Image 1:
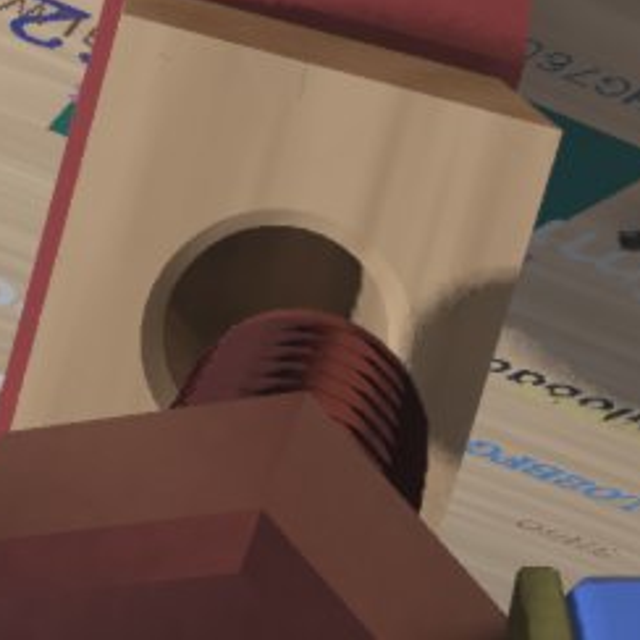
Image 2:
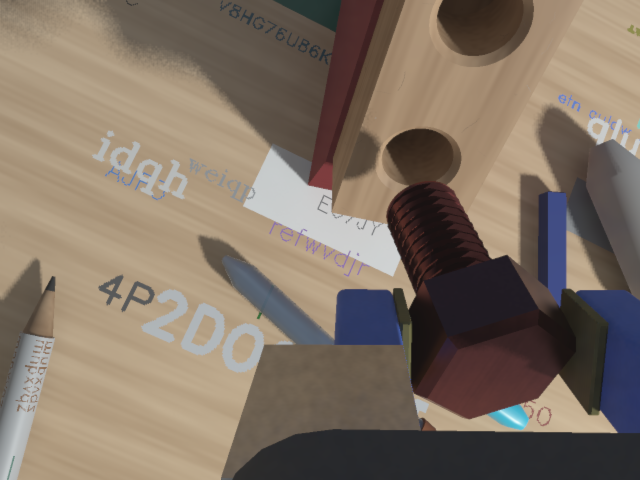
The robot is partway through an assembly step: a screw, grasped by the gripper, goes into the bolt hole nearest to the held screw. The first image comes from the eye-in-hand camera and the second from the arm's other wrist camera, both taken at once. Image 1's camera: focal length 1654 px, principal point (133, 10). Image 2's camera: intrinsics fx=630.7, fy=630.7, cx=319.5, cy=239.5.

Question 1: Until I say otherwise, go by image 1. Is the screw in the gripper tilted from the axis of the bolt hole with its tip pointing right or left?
Right
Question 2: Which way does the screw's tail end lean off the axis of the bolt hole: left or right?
Left
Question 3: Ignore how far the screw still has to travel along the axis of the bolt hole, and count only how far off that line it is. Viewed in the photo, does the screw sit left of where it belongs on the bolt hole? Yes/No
No
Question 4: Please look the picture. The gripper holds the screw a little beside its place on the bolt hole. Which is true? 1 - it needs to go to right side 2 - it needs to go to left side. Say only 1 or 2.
2
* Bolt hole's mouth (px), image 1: (276, 342)
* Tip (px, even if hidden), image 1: (304, 425)
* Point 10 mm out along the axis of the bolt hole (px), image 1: (284, 380)
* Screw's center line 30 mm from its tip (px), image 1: (235, 610)
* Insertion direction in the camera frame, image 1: [0.02, -0.12, 0.99]
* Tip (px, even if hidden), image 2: (420, 208)
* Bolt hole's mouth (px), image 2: (417, 162)
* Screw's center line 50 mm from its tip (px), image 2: (492, 358)
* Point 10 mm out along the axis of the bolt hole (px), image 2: (420, 184)
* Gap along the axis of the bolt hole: 20.3 mm
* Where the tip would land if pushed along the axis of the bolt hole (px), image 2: (414, 162)
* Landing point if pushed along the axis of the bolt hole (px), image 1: (286, 342)
